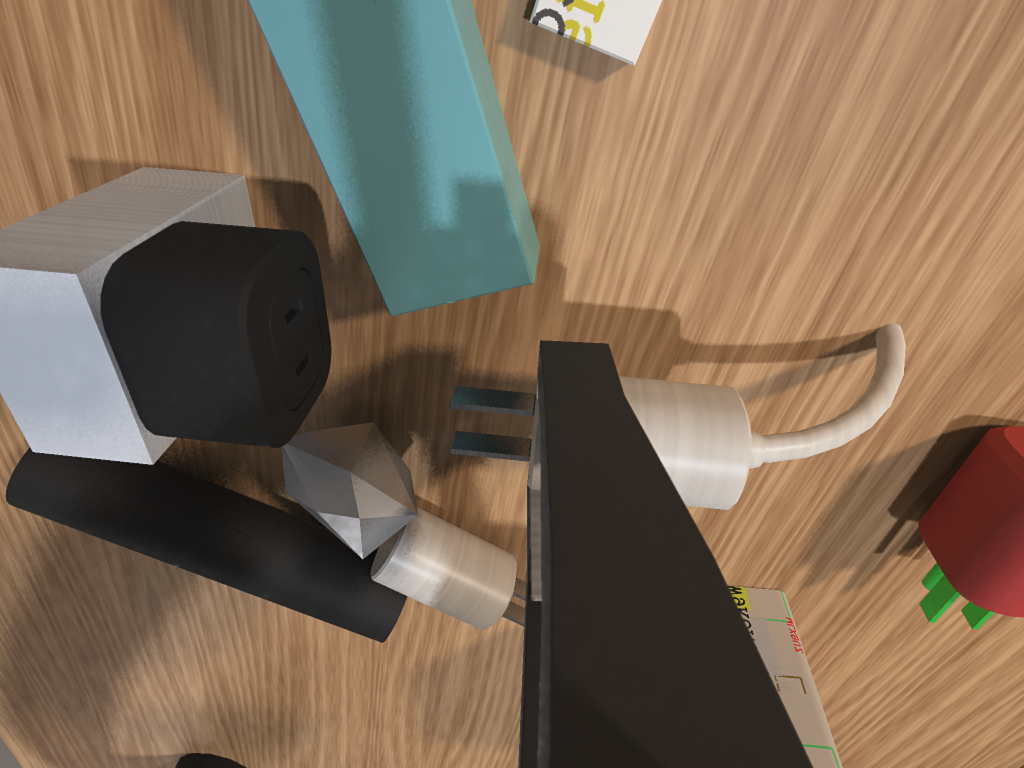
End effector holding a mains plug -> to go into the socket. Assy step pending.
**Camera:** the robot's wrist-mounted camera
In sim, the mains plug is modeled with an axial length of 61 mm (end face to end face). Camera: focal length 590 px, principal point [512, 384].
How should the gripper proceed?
Move the mains plug 1.4 cm toward the top of the picture and 0.9 cm toward the viewer. Then slide it straight in.
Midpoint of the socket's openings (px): [299, 340]
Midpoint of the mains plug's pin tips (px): [452, 420]
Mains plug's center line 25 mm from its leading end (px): [565, 431]
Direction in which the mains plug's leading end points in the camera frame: [-0.99, -0.10, 0.05]
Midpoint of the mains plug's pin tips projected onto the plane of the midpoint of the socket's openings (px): [309, 405]
